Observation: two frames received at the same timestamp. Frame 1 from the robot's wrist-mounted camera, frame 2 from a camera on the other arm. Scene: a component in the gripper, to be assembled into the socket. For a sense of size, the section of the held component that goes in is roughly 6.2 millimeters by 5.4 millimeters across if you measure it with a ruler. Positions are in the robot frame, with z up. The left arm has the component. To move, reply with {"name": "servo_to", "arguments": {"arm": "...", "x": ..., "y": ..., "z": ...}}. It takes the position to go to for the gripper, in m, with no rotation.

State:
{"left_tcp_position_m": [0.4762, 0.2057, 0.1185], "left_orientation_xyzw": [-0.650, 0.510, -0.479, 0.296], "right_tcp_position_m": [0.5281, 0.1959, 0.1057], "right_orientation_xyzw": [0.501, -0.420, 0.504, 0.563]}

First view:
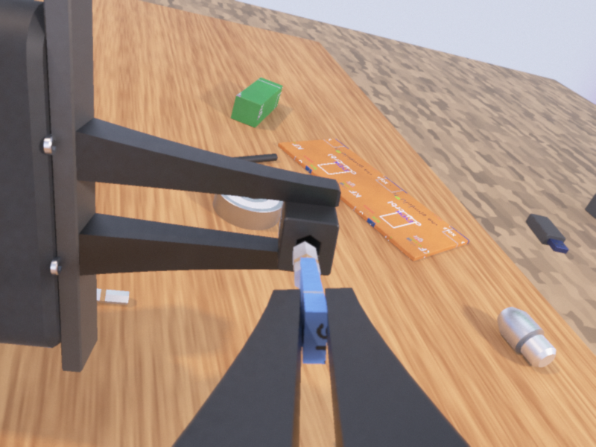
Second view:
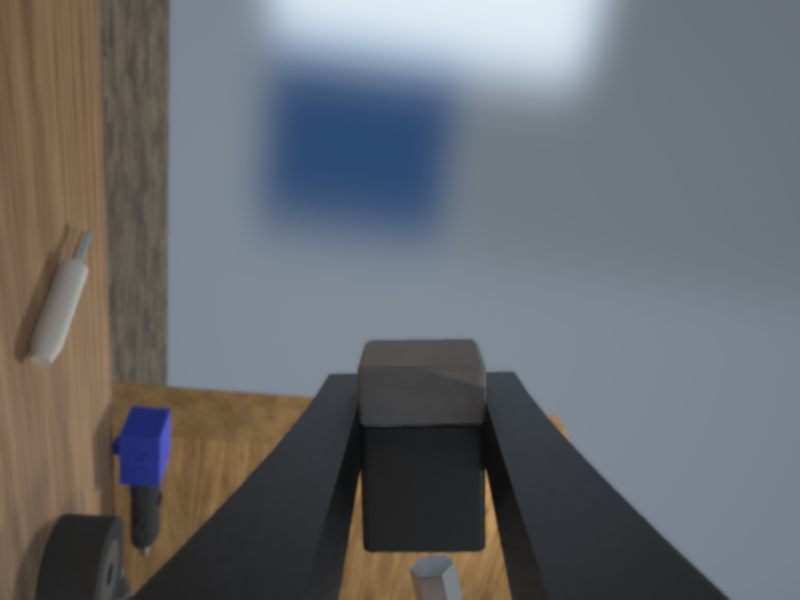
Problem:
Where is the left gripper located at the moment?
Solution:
[0.4762, 0.2057, 0.1185]
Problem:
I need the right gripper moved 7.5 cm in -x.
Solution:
{"name": "servo_to", "arguments": {"arm": "right", "x": 0.4531, "y": 0.1959, "z": 0.1057}}
